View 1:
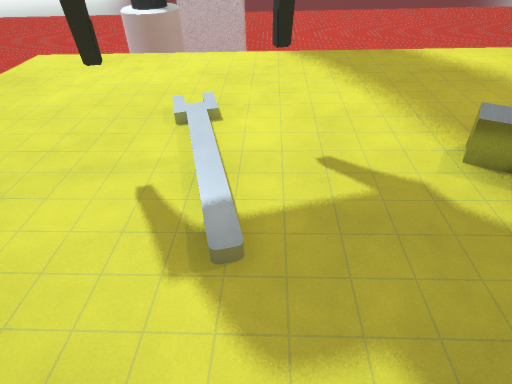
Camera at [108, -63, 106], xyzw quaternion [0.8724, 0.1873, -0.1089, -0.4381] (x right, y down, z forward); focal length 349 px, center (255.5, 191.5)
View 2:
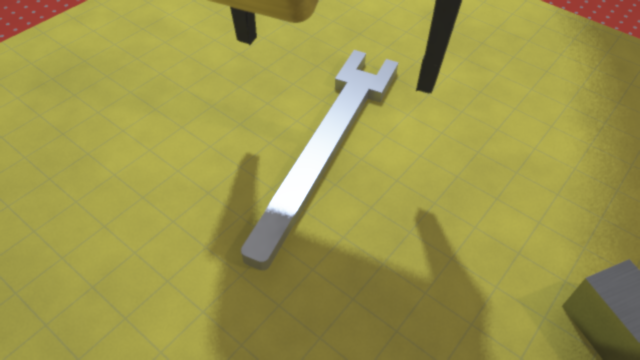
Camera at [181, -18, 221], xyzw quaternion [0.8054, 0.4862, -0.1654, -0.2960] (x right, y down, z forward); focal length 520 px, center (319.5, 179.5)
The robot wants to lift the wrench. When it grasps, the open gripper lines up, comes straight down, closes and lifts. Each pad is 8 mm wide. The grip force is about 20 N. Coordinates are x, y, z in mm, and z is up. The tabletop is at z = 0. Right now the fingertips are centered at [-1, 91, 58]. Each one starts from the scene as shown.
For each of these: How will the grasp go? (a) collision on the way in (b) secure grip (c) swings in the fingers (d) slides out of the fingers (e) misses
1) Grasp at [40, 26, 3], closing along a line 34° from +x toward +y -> b
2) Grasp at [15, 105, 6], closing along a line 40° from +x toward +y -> b
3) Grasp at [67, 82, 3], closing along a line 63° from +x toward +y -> a
